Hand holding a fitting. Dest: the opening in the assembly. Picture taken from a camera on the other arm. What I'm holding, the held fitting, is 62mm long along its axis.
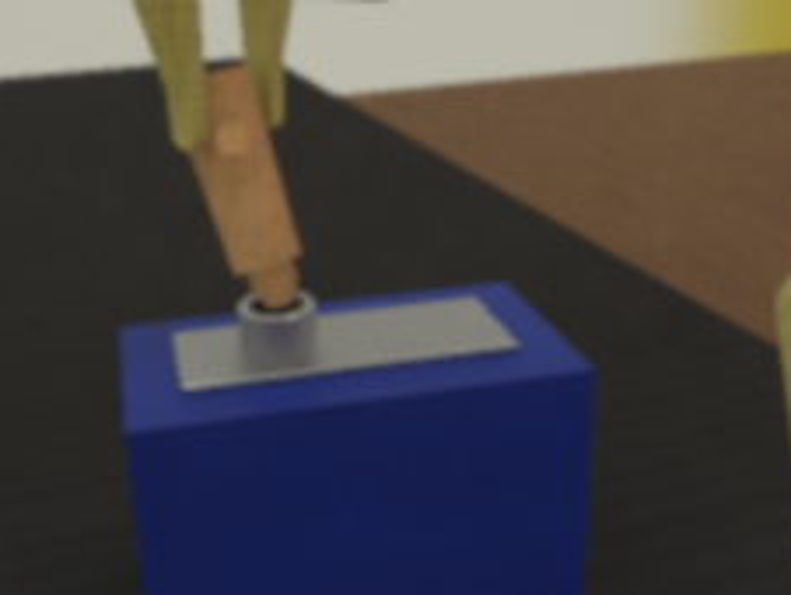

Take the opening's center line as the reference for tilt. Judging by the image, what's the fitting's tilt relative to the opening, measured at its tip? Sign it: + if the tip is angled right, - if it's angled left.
14.4°
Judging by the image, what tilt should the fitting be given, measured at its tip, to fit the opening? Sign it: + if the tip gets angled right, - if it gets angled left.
-14.4°
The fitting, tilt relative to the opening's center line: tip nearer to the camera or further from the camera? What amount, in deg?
Nearer, 15.3°
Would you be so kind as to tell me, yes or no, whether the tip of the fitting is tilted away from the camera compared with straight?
No
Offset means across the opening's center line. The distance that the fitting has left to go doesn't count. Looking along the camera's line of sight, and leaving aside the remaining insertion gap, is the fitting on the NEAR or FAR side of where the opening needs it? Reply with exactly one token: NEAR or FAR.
NEAR
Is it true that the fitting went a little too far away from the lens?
No
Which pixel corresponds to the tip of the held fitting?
(281, 304)
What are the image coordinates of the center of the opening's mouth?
(276, 304)
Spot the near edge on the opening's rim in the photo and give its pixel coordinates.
(276, 314)
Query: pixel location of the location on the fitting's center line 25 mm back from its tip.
(252, 215)
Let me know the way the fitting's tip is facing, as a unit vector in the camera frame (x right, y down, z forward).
[0.30, 0.95, 0.08]
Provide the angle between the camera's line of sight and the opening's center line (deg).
67.8°
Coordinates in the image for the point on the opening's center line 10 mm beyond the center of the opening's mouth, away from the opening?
(274, 270)
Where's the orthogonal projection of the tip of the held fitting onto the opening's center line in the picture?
(275, 291)
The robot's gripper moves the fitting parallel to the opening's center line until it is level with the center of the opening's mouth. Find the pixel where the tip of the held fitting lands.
(282, 317)
